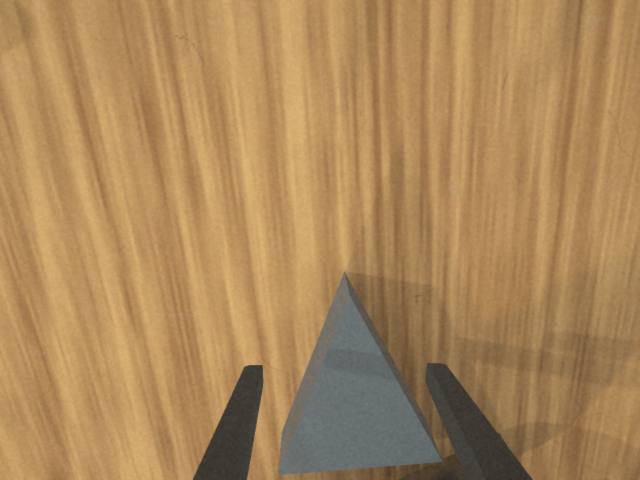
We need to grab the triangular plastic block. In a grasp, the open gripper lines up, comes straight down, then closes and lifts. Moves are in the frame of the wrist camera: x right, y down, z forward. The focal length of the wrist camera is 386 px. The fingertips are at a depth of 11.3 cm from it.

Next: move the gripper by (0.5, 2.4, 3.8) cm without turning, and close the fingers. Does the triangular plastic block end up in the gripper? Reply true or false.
false
